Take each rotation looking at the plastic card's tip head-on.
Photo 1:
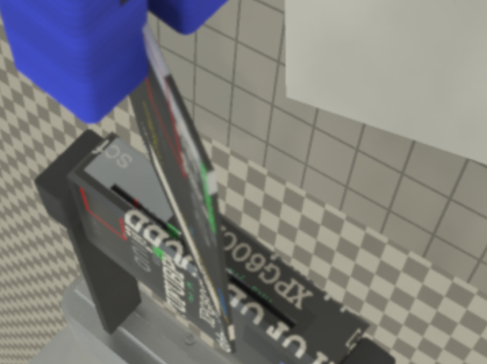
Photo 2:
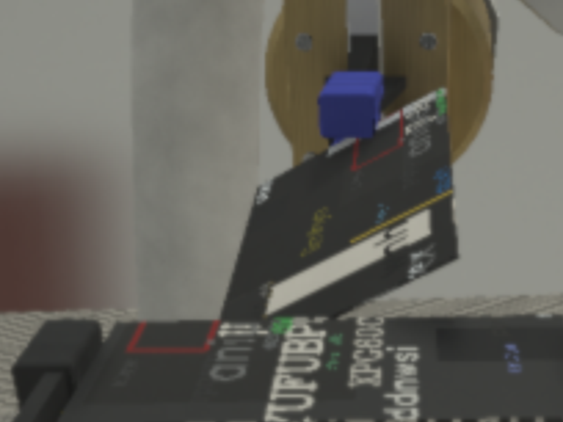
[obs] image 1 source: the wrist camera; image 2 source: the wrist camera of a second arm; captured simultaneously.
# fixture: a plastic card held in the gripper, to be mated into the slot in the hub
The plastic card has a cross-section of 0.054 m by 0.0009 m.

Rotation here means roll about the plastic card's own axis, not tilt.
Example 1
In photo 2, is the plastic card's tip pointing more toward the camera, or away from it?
Toward
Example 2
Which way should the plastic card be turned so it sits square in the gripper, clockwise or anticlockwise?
Clockwise
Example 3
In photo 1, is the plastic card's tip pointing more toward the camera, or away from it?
Away
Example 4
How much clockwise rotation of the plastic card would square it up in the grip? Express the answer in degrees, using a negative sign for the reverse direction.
28
